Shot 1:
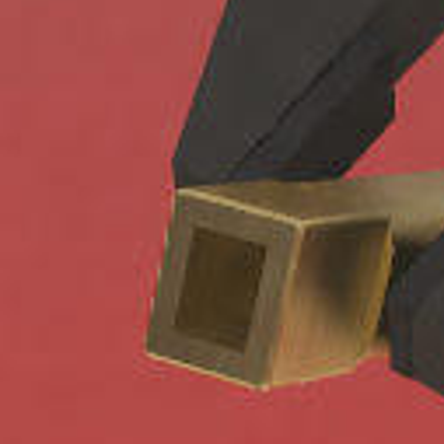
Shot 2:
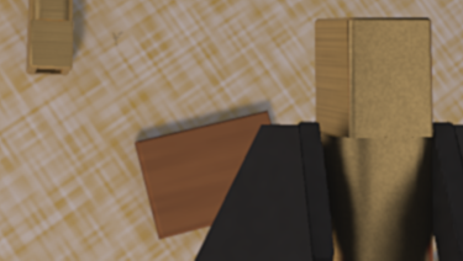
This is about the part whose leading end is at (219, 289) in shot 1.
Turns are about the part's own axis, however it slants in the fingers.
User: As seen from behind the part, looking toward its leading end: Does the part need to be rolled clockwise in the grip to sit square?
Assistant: No

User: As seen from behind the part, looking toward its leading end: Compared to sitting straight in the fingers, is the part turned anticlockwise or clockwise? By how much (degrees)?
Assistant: 13° clockwise
